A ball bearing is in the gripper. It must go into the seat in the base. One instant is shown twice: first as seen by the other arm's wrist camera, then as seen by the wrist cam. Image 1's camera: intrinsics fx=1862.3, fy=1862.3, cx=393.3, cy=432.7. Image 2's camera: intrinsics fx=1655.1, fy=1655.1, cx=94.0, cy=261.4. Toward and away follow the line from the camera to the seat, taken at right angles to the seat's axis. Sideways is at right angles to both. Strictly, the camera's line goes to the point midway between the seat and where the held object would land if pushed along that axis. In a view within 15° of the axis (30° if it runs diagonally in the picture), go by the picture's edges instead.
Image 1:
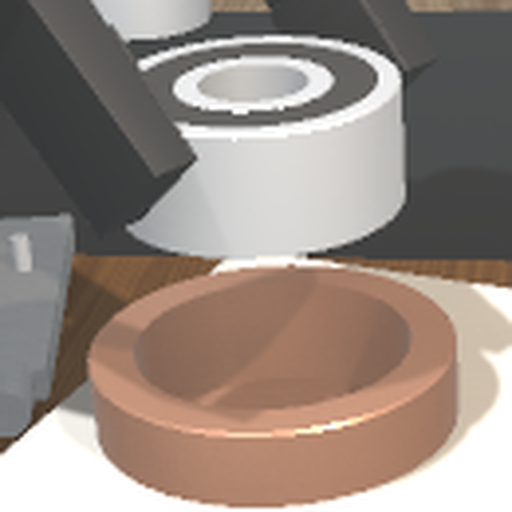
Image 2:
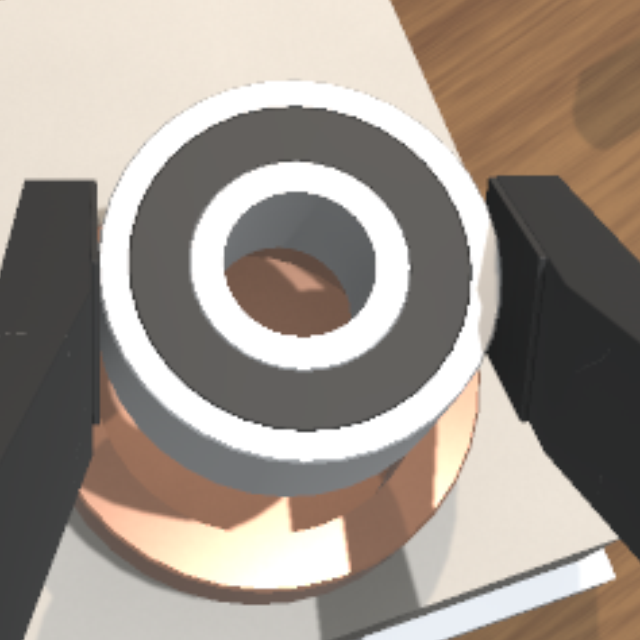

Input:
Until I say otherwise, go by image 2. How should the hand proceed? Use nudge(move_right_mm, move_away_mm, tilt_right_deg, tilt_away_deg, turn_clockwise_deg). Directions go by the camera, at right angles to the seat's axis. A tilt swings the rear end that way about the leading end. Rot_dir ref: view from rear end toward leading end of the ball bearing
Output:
nudge(0.0, 0.0, 0, 0, 0)
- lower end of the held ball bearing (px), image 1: (262, 198)
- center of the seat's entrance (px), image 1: (272, 341)
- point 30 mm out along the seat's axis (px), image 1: (258, 156)
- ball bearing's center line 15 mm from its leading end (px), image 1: (254, 100)
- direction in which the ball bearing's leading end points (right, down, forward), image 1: [0.03, 0.86, 0.50]
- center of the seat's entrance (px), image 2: (259, 368)
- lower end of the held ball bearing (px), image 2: (280, 313)
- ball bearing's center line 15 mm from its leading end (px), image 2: (296, 271)
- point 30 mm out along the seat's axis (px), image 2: (287, 296)
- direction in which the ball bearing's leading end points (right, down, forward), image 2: [-0.01, 0.32, 0.95]
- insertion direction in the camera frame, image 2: [-0.01, 0.32, 0.95]
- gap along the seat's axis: 23.5 mm
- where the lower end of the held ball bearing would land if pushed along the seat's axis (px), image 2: (259, 368)
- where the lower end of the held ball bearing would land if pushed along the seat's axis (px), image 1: (272, 341)
